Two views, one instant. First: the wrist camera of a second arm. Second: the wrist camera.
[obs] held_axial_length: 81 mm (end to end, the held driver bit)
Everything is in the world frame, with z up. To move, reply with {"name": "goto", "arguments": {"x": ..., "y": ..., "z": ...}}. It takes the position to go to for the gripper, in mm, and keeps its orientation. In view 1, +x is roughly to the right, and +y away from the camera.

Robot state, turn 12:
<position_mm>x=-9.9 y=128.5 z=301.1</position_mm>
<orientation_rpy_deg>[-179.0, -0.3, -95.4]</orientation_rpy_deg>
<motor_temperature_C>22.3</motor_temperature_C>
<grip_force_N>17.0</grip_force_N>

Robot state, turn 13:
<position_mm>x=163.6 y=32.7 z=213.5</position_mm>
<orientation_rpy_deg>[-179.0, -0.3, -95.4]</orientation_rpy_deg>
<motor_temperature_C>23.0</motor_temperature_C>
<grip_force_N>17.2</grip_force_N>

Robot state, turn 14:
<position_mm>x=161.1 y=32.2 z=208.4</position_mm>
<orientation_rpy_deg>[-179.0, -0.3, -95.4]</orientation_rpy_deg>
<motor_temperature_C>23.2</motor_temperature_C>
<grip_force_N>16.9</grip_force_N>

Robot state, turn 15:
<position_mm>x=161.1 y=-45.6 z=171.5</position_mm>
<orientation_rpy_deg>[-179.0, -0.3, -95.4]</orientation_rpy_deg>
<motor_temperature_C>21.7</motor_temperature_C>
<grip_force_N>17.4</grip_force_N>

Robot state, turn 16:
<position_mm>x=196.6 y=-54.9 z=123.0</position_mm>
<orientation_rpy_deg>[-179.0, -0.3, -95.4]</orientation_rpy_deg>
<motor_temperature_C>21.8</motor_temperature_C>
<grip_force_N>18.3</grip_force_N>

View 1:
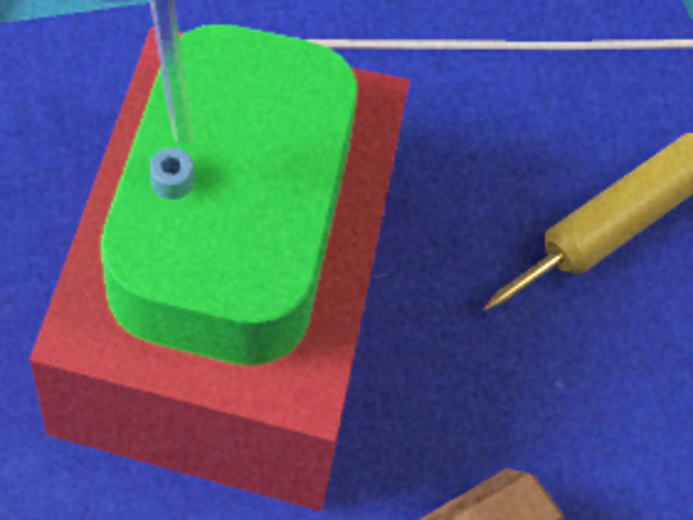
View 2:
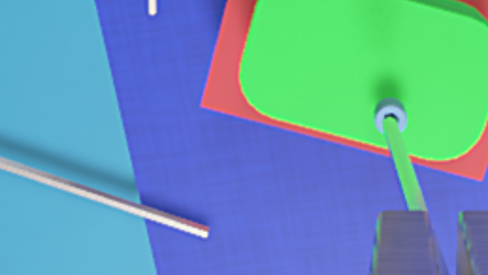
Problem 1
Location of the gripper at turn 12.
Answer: x=-9.9 y=128.5 z=301.1
